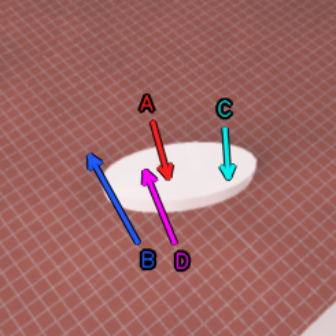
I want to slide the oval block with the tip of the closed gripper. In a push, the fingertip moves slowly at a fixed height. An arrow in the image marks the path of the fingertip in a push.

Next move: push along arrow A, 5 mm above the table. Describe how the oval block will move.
It slides, and turns counterclockwise by about 25° (seen from above).
